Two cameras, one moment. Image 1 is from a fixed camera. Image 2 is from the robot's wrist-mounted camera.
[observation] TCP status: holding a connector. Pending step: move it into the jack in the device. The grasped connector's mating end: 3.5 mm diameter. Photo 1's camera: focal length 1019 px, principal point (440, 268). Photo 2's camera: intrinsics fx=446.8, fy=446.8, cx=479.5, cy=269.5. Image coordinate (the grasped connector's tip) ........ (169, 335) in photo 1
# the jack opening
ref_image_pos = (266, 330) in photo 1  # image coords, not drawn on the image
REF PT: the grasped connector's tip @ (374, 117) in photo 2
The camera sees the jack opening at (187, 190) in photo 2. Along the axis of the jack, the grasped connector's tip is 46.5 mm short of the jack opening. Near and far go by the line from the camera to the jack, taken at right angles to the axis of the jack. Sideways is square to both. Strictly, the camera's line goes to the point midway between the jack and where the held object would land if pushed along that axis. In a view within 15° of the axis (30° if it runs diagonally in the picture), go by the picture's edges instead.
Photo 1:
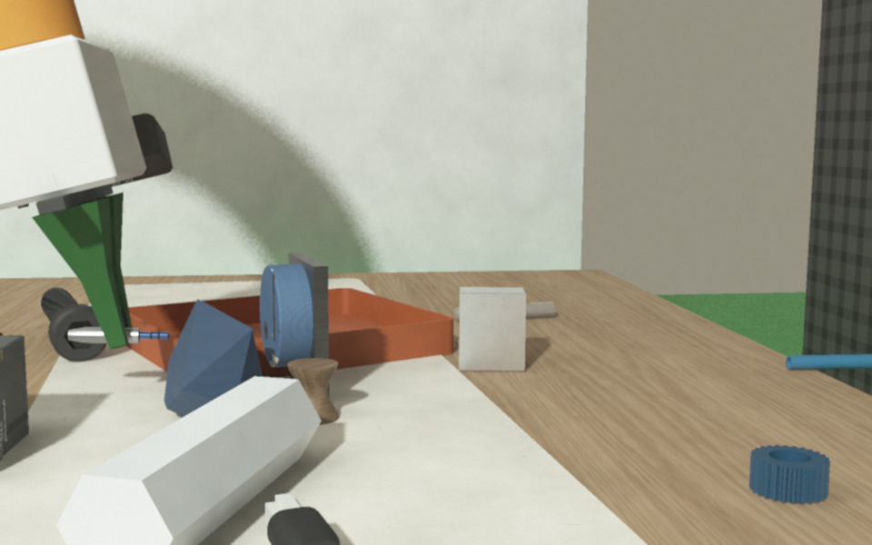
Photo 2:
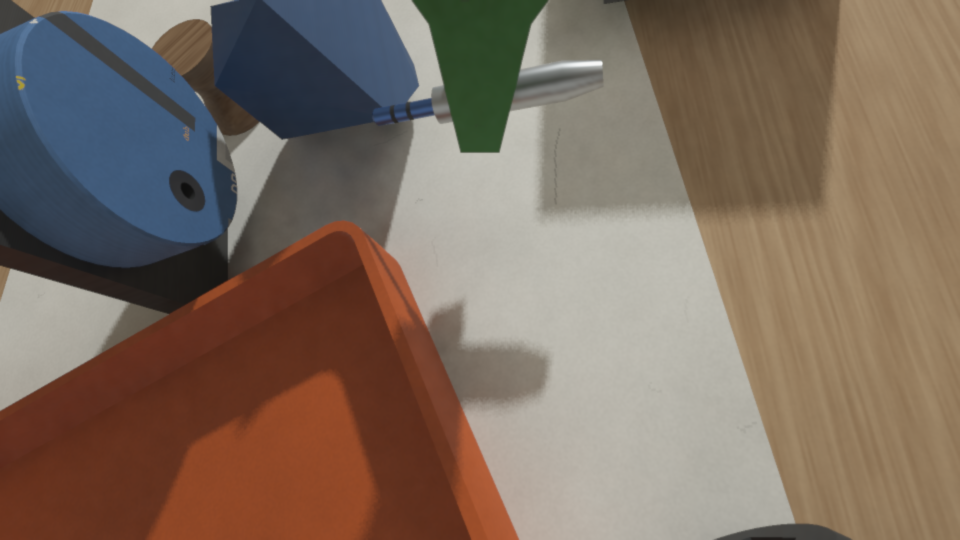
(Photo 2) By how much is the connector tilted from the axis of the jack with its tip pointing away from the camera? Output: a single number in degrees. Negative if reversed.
10.7

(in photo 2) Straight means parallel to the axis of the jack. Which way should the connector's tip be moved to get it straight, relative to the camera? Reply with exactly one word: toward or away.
toward
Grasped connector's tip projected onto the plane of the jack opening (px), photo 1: (265, 329)
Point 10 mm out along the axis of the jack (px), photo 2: (226, 176)
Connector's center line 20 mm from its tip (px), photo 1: (126, 335)
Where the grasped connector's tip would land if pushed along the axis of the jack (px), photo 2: (185, 189)
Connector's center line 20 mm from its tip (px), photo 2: (466, 100)

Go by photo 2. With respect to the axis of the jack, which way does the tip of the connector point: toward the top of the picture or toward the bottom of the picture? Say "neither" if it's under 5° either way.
Up

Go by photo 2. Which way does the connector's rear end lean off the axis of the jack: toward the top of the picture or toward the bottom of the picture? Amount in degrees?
Down, 8.4°

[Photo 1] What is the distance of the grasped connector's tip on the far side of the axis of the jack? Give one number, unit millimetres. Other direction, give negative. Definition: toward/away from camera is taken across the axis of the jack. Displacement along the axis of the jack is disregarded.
0
